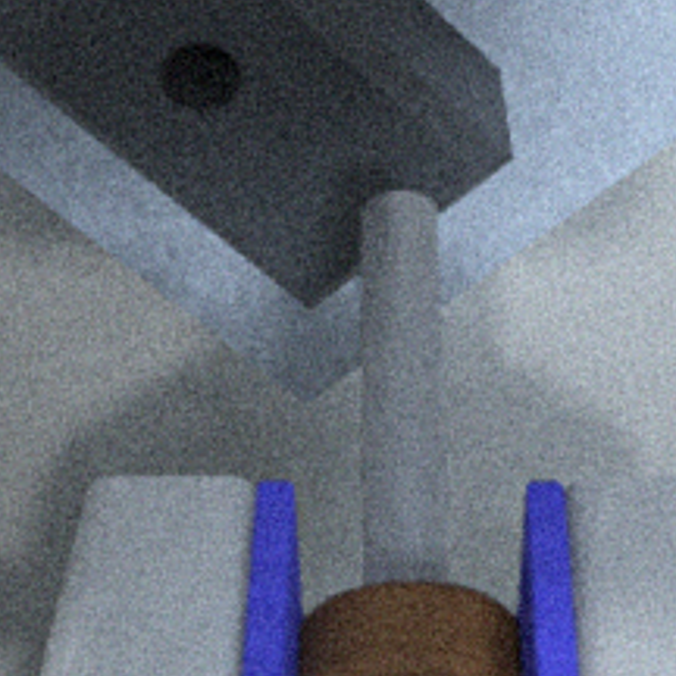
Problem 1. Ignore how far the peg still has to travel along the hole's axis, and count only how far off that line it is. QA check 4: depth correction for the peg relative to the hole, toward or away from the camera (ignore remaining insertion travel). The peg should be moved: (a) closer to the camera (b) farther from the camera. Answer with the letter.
a
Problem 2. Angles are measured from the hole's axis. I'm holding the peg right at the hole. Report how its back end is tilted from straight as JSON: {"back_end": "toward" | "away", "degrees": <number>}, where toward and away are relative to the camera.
{"back_end": "away", "degrees": 16}
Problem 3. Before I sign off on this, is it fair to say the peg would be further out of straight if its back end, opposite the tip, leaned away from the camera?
Yes
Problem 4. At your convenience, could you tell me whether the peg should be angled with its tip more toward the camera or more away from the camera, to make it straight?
Away
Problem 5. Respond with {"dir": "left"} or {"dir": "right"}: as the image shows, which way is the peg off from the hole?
{"dir": "right"}
